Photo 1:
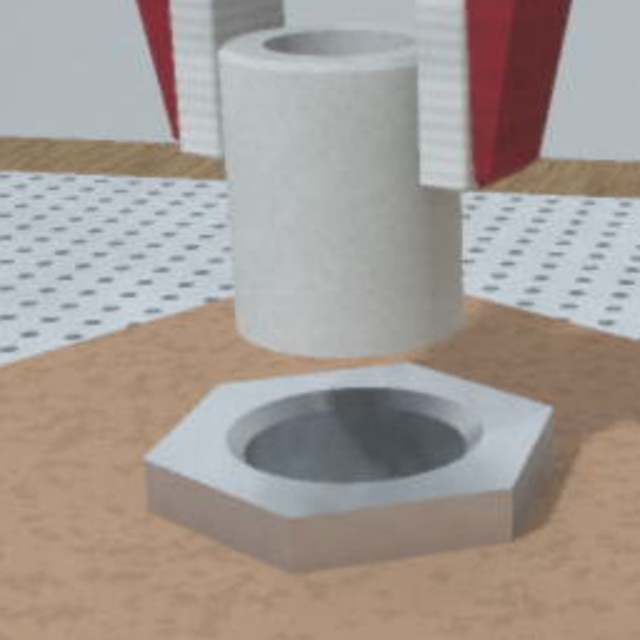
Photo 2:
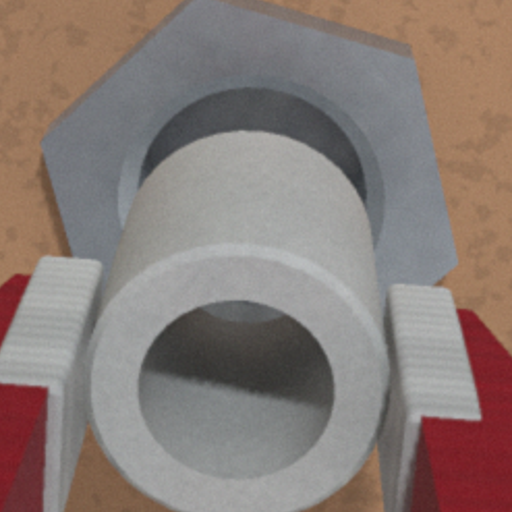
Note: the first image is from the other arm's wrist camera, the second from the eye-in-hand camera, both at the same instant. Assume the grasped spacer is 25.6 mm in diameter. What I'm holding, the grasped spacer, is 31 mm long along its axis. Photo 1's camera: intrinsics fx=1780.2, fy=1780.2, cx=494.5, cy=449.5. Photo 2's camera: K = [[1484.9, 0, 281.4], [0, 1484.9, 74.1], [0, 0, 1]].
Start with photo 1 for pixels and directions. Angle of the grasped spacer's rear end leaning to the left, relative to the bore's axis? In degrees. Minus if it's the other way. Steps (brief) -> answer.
Leading end at (350, 319)
30 mm back along its center line: (339, 51)
If it were straight, that would be at (339, 51)
The difference has a component of 0.0 px to the right
At about 9.43 px/mm, that's 0.0 / 9.43 = 0.0 mm
Its rear end leans asin(0.0 / 30) = 0° that way
Answer: 0
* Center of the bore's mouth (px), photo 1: (355, 432)
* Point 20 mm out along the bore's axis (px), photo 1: (348, 265)
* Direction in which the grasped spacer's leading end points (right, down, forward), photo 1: [0.01, 0.92, 0.38]
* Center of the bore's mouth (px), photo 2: (251, 203)
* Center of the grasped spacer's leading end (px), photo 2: (247, 249)
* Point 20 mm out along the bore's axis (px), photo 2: (245, 274)
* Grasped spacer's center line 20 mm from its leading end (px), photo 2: (240, 334)
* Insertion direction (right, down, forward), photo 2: [0.01, -0.26, 0.96]
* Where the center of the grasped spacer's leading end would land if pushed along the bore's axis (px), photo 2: (251, 203)
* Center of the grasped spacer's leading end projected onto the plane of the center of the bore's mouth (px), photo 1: (355, 432)

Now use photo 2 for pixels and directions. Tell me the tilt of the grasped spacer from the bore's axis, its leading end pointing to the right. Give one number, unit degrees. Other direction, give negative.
0

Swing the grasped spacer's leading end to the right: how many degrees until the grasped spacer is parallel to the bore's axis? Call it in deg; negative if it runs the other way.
0
